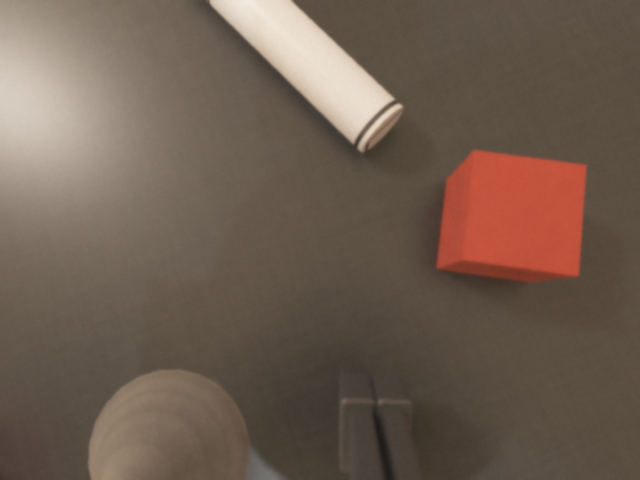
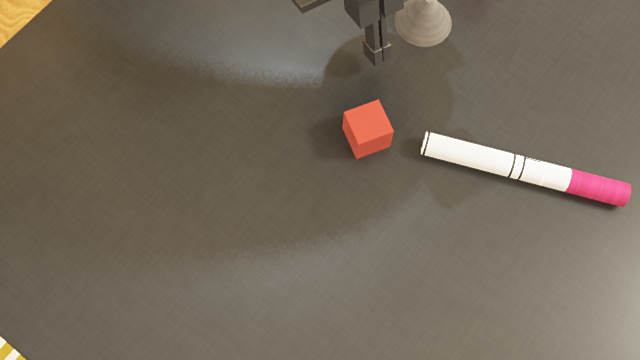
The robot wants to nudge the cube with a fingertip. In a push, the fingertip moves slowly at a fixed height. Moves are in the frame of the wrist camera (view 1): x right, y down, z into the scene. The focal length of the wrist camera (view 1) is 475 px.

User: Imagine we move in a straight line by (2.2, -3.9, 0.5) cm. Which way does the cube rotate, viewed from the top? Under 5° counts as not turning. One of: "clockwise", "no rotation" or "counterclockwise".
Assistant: clockwise
